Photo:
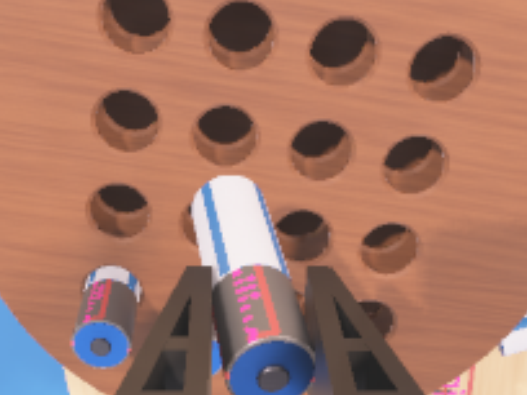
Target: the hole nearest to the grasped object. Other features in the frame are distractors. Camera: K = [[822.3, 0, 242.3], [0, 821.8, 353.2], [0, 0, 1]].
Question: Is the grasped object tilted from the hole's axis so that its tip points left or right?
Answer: left

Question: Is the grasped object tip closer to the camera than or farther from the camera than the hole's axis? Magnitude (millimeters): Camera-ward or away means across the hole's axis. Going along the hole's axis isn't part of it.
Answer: 1 mm closer

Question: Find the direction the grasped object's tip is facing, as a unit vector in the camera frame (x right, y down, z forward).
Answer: [-0.15, -0.64, 0.76]

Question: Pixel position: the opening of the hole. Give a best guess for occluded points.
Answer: (225, 138)

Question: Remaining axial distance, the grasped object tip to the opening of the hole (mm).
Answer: 38 mm

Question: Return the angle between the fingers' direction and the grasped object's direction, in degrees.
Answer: 9

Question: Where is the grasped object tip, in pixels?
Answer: (228, 207)

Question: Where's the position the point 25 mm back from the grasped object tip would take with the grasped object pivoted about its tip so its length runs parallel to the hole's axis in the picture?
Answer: (228, 270)

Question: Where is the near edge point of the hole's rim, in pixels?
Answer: (225, 107)

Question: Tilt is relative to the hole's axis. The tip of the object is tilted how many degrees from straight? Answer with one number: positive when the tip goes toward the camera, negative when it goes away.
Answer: +5°

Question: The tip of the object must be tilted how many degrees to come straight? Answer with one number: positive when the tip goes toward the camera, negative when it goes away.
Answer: -5°

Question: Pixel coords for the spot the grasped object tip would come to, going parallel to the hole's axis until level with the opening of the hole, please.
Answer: (227, 135)
